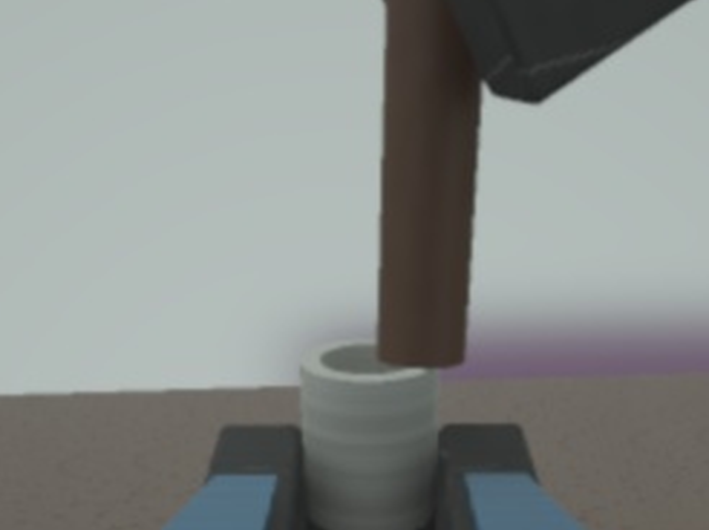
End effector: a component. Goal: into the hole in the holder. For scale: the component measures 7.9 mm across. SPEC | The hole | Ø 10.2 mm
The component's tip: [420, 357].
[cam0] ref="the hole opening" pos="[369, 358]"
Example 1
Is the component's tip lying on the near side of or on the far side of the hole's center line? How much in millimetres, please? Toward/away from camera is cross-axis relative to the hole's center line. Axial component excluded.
13.3 mm to the near side

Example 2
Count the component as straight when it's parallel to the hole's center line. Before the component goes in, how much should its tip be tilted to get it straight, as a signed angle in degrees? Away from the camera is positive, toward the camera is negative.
+4°

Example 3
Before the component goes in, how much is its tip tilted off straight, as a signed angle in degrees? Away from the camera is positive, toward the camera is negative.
-4°

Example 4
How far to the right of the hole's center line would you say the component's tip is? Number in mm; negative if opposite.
4.8

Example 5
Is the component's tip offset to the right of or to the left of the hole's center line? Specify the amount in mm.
4.8 mm right

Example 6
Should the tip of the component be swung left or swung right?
It should be swung right.

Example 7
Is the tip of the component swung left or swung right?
It's swung left.

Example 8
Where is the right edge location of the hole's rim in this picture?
[420, 358]

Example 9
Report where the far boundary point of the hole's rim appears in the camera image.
[370, 343]

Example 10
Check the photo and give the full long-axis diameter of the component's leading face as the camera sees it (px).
89

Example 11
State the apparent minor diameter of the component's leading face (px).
22

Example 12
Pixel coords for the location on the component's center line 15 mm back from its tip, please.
[428, 175]

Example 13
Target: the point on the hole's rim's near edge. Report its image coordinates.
[368, 374]

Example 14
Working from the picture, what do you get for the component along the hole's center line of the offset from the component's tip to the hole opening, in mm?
4.2

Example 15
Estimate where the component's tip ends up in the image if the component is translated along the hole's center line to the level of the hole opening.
[419, 403]

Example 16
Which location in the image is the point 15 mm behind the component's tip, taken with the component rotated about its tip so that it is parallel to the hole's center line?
[423, 176]

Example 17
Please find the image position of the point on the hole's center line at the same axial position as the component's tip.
[369, 317]

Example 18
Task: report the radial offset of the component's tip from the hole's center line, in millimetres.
14.1
